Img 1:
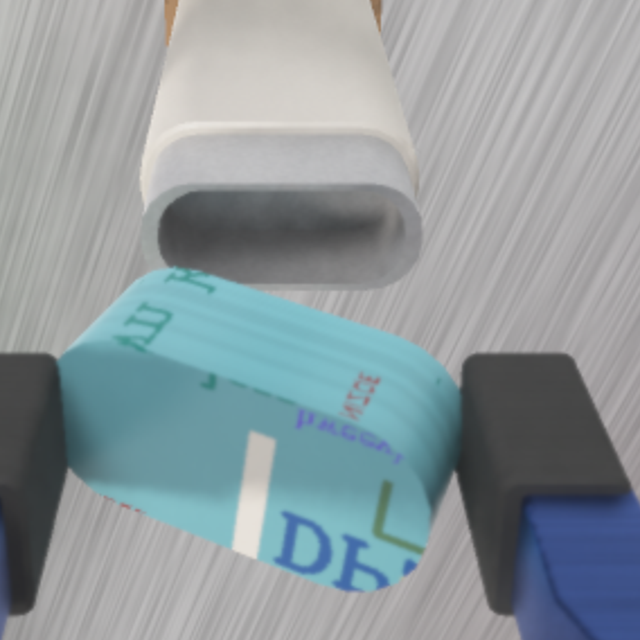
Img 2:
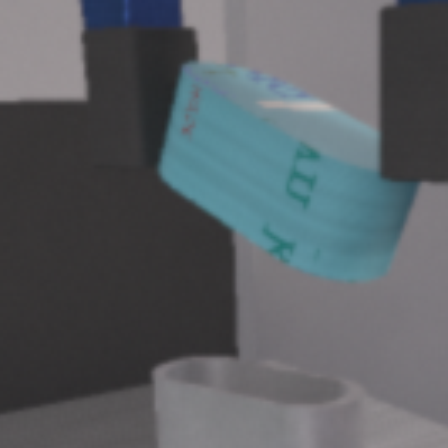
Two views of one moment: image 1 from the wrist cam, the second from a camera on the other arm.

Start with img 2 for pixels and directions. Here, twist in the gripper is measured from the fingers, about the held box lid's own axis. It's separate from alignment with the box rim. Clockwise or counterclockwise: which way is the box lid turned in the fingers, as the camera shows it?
clockwise
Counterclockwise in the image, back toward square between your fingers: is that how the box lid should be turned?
Yes
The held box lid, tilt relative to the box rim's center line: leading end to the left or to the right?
left
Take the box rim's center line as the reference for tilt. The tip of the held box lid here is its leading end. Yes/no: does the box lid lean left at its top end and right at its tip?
no
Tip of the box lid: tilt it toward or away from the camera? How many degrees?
Toward, 14.0°
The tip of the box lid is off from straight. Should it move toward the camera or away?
toward
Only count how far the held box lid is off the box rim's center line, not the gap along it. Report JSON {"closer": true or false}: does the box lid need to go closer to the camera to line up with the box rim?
{"closer": true}
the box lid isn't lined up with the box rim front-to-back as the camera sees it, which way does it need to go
forward, toward the camera
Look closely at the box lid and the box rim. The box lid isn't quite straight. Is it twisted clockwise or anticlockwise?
clockwise
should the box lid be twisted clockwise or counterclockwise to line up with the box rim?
counterclockwise
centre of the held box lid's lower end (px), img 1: (283, 378)
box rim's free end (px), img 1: (281, 237)
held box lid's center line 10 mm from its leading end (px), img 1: (245, 436)
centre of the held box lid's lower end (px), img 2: (270, 216)
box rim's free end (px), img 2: (255, 380)
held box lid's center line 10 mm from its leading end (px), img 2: (291, 147)
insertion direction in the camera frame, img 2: [0.02, 0.96, 0.27]
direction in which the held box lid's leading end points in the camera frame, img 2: [-0.28, 0.84, 0.47]
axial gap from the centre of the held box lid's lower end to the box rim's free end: 22 mm
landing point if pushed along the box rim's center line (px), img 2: (273, 373)
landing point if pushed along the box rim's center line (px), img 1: (280, 269)
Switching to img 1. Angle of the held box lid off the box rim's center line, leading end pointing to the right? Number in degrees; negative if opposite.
21.6
